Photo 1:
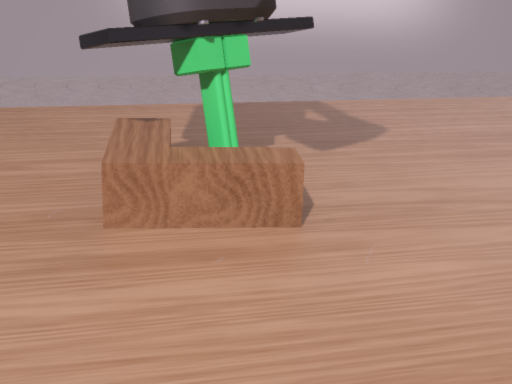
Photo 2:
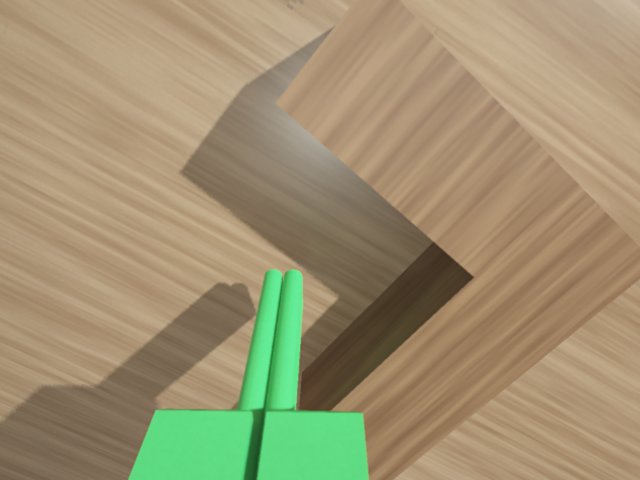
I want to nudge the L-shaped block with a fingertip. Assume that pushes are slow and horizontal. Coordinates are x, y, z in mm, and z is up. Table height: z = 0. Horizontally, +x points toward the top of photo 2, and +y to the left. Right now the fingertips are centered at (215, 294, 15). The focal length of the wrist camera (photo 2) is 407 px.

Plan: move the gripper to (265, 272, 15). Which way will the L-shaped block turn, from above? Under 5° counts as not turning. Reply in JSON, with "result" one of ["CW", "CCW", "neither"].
{"result": "CW"}

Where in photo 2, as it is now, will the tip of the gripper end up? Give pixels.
(381, 74)

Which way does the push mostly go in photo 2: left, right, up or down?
up

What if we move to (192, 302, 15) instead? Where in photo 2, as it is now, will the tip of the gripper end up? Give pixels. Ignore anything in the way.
(256, 368)

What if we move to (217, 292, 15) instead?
(291, 283)

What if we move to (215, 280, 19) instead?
(338, 298)
